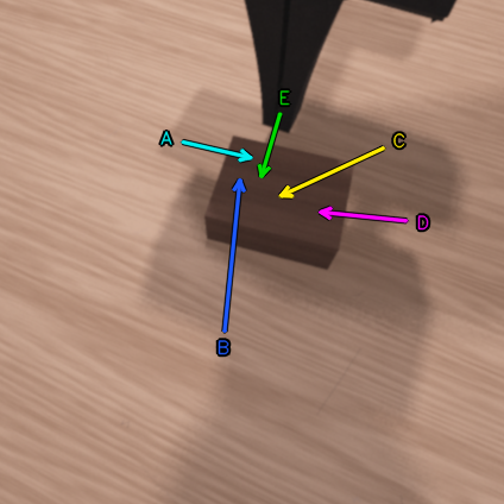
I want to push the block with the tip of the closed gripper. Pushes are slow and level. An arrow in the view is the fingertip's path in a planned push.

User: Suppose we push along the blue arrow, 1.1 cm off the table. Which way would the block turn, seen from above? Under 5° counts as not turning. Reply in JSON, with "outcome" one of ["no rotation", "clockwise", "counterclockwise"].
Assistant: {"outcome": "clockwise"}
